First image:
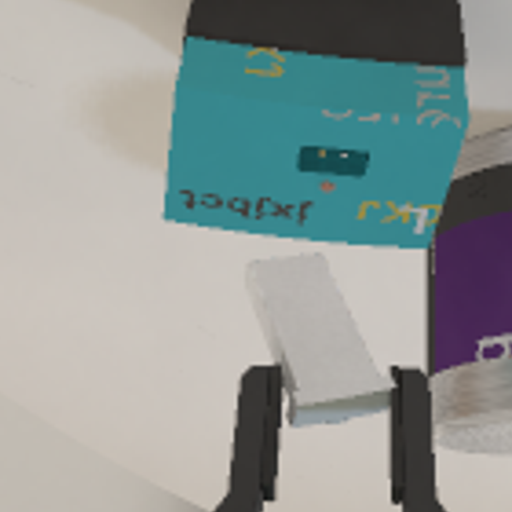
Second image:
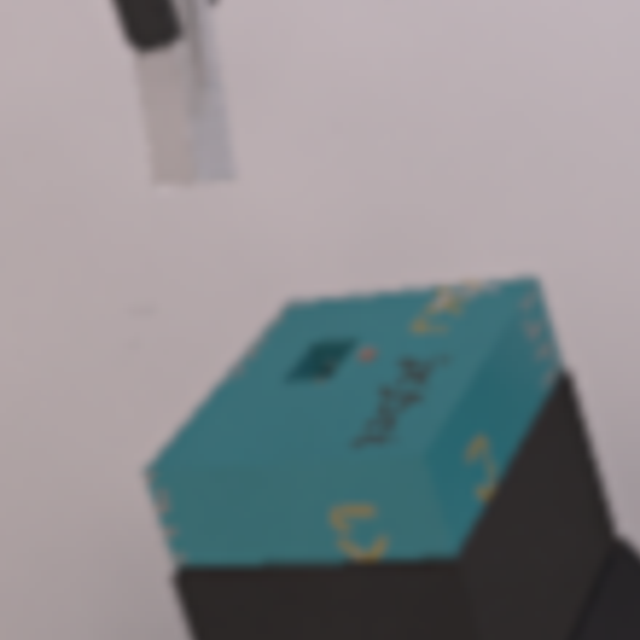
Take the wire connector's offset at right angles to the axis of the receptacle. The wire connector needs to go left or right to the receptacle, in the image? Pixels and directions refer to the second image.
Right

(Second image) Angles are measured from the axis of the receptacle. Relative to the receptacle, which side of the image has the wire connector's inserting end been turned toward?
Left

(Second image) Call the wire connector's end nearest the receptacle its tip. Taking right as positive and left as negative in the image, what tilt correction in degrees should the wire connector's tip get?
9°

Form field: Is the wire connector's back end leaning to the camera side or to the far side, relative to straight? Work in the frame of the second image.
The back end leans 17° to the far side.

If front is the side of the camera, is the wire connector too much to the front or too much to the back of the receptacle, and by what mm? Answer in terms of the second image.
Too much to the front, 3 mm.

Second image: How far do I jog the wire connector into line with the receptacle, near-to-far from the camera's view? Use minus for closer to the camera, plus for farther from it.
+3 mm
